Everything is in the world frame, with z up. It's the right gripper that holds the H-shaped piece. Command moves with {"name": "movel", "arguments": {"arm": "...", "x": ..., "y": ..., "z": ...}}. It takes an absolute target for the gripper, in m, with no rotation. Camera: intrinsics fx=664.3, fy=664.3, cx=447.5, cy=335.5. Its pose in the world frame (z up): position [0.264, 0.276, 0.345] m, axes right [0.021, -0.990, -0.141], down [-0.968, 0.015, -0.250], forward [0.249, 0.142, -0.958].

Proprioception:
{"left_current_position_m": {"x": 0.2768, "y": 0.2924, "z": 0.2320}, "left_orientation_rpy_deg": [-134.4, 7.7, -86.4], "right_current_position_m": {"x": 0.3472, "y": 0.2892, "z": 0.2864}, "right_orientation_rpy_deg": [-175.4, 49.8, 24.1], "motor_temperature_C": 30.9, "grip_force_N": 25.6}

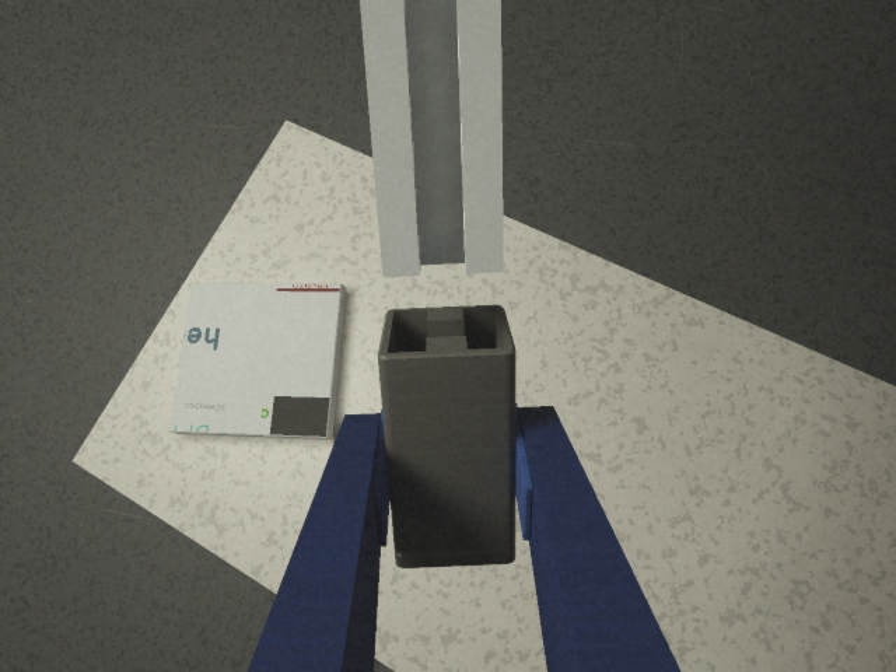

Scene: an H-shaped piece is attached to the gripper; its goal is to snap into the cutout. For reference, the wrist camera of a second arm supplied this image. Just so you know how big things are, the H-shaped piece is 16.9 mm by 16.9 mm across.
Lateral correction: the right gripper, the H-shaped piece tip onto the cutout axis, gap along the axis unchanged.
{"name": "movel", "arguments": {"arm": "right", "x": 0.3472, "y": 0.2892, "z": 0.2864}}
